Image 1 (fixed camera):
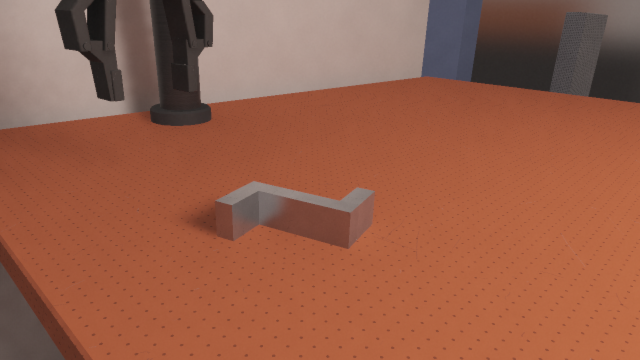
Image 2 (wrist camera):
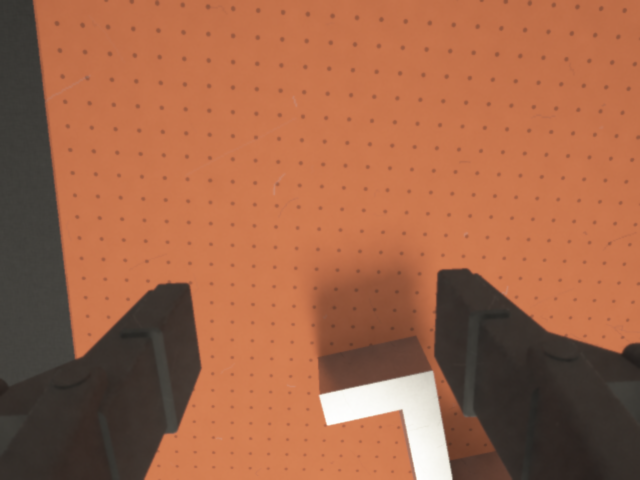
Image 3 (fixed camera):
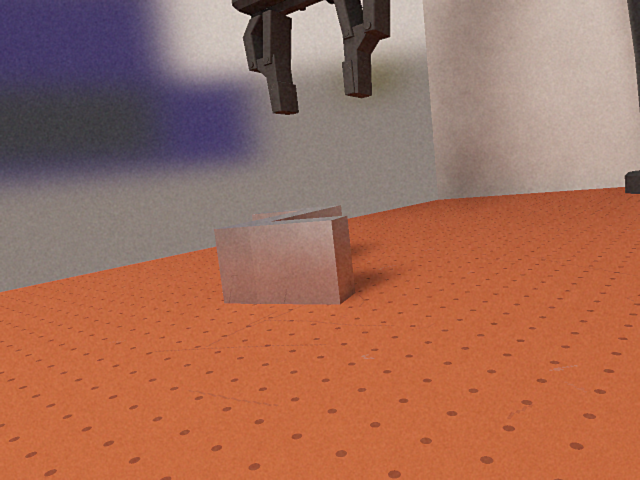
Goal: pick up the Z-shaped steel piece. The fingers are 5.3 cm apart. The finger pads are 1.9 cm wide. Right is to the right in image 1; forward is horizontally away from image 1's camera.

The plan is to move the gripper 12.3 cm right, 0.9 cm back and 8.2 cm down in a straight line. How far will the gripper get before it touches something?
About 12.1 cm
